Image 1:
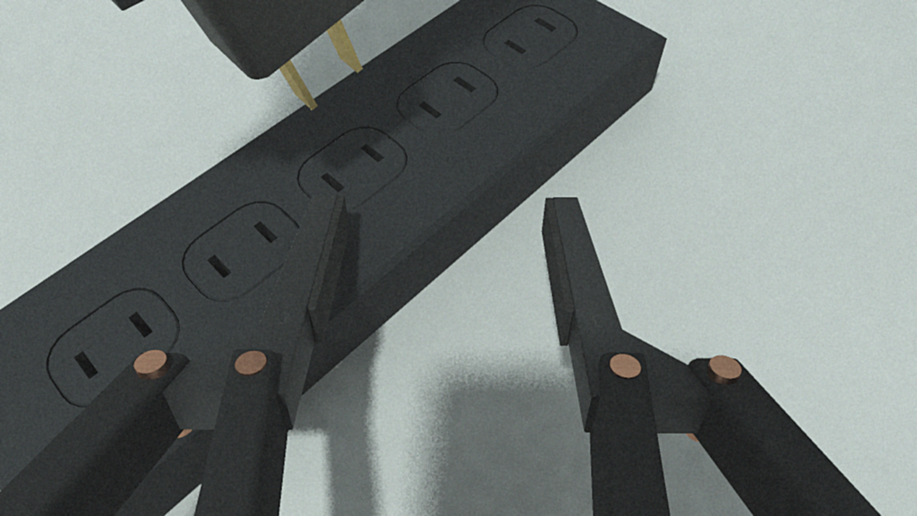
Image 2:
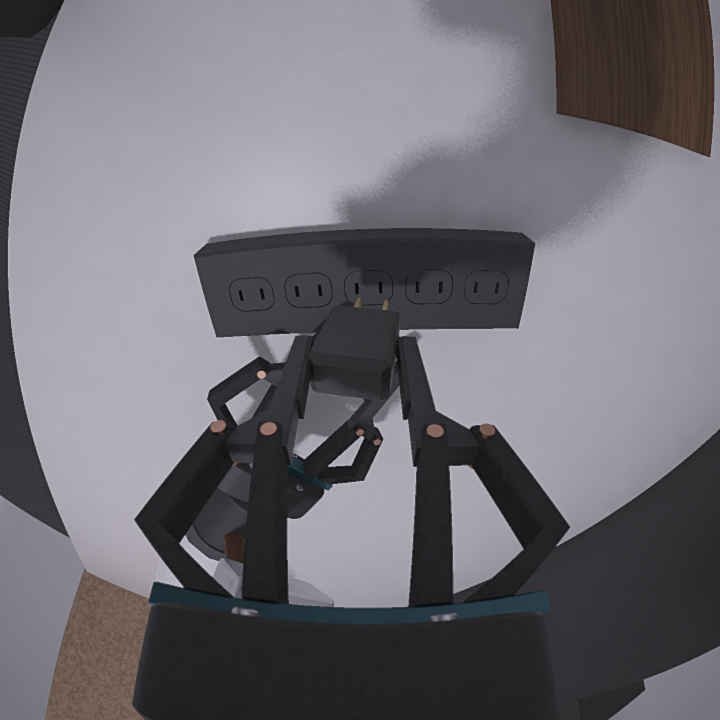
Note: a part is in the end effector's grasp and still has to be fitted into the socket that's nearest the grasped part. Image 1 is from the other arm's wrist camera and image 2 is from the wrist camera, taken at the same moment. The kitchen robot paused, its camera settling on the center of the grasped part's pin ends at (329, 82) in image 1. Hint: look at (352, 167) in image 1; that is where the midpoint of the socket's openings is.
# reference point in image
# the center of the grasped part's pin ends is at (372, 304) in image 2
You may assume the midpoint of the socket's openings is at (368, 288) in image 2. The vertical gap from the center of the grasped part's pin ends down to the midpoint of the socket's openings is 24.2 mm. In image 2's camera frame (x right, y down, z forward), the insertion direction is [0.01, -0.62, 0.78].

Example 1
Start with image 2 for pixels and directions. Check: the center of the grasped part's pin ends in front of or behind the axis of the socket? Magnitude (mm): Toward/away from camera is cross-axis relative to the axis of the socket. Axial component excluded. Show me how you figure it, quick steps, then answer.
Image 2: tip at (372, 304), socket at (368, 288)
Image 1: tip at (329, 82), socket at (352, 167)
Let g be the gap along the axis, d the offset away from image 2's camera, and s the offset to the right in image 2
s ≈ 1.8 mm
In image 2 it looks 7.8 mm out along the axis: 0.43 g + 0.9 d - 0.01 s = 7.8
In image 1 it looks 18.5 mm out along the axis: 0.66 g - 0.67 d + 0.34 s = 18.5
Solving: g = 24.2 mm, d = -2.9 mm
=> in front, 2.9 mm
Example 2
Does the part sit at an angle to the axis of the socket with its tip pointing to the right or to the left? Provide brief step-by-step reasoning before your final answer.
Tip at (372, 304)
50 mm back along its center line: (351, 370)
If it were straight, that would be at (375, 370)
The difference has a component of 24.3 px to the left
At about 2.79 px/mm, that's 24.3 / 2.79 = 8.7 mm
Its rear end leans asin(8.7 / 50) = 10° that way, so its tip points to the right
=> right
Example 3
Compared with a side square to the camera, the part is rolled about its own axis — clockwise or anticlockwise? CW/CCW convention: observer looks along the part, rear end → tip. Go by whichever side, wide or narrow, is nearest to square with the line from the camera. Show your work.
Across its tip, its midline runs from (358, 303) to (387, 306)
Square to the camera, that would run from (358, 299) to (387, 309)
So it's rolled about 15° anticlockwise
=> anticlockwise
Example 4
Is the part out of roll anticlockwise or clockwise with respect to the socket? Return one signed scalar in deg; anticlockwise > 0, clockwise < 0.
-3
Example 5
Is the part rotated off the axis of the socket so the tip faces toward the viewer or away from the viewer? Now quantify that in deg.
0°
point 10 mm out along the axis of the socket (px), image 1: (344, 139)
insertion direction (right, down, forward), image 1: [0.04, 0.52, 0.85]
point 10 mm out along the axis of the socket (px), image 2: (368, 296)
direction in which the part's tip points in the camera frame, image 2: [0.18, -0.62, 0.76]
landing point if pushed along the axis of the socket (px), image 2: (372, 283)
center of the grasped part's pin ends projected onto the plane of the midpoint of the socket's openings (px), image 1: (350, 157)
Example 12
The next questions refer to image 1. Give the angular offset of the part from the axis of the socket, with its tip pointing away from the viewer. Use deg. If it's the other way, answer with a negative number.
5
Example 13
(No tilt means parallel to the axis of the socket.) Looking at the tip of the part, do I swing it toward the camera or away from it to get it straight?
Toward
